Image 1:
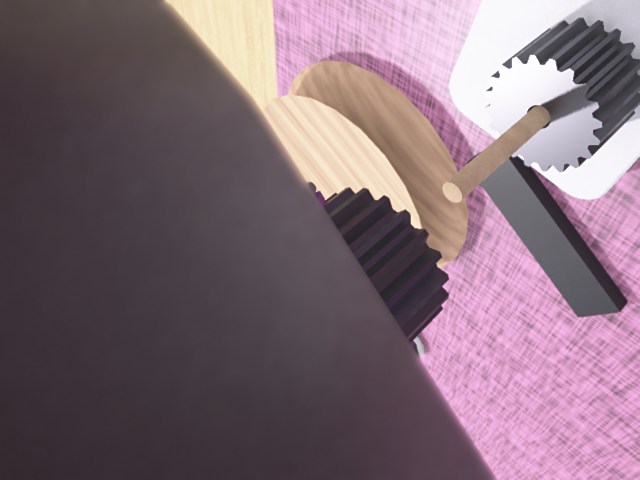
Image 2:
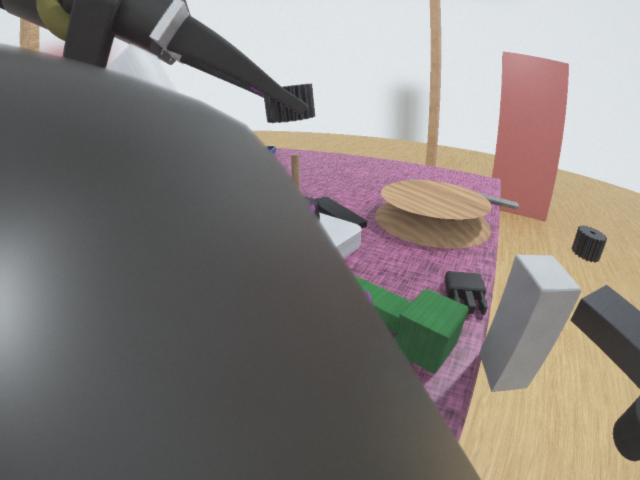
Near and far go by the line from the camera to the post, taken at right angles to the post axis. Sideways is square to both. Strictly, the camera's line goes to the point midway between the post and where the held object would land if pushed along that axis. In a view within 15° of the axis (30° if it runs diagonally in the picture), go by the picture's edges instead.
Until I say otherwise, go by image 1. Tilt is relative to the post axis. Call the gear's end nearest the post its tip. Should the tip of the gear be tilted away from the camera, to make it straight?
No
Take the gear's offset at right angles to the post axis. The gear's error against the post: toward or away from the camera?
Toward
